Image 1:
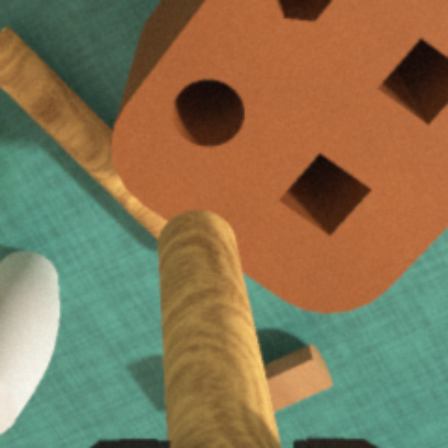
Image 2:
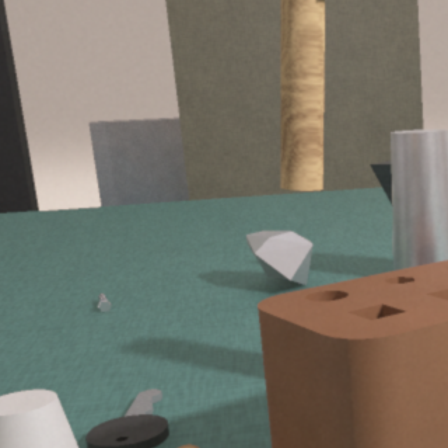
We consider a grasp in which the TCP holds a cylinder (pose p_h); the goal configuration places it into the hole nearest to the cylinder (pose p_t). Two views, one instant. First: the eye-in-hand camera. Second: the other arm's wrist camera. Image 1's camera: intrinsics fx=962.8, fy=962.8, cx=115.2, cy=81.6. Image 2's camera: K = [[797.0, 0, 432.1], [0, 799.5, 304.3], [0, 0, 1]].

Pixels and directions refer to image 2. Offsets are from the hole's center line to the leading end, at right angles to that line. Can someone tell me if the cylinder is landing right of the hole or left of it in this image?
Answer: It's landing left of it.

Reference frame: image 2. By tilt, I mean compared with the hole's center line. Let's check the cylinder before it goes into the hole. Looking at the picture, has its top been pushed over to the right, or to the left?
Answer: Right

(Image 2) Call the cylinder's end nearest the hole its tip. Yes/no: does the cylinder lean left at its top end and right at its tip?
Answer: no

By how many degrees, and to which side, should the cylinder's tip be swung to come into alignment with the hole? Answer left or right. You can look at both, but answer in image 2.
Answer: 5 degrees, right

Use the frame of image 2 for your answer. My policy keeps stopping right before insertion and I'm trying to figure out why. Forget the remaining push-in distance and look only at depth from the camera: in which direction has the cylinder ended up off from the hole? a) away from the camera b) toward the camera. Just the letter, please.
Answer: b
